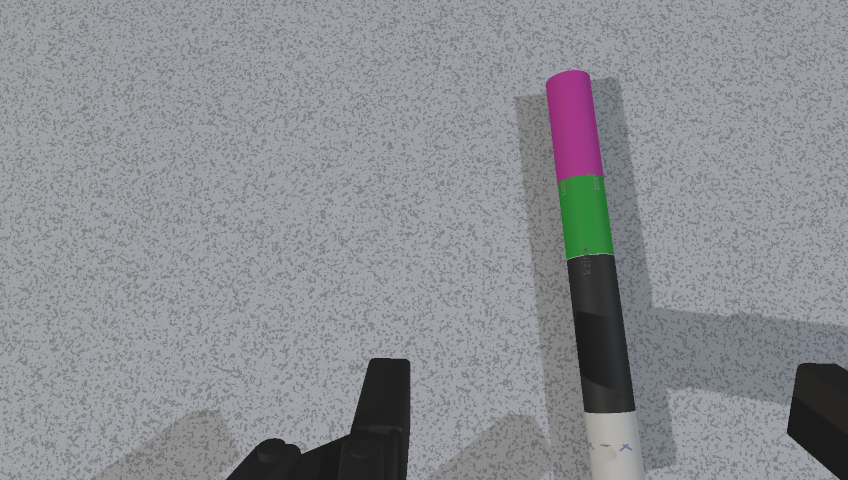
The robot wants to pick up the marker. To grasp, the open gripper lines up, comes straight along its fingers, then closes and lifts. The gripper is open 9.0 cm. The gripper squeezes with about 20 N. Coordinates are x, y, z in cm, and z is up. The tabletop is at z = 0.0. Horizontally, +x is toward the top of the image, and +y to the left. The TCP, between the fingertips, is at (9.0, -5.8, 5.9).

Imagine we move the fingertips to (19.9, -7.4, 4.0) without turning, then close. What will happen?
The fingers miss it, and close on air.

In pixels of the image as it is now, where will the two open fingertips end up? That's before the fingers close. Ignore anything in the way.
(464, 35) and (748, 36)

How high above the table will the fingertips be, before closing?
4.0 cm

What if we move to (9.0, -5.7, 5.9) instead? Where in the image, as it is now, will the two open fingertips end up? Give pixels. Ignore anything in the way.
(408, 394) and (788, 399)

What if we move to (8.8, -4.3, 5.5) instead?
(351, 399) and (720, 404)
